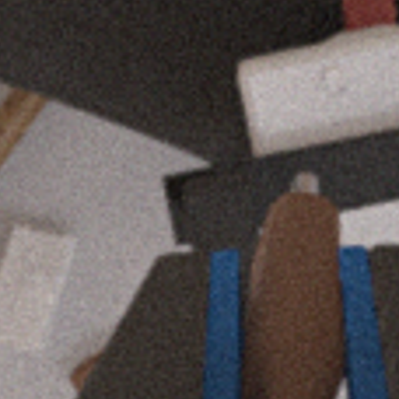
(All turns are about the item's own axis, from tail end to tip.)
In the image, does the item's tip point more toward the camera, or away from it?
away
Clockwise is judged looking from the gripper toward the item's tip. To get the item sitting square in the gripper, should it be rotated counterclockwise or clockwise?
counterclockwise
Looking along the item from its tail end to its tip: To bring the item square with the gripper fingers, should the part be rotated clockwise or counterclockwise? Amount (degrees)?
counterclockwise, 18.4°
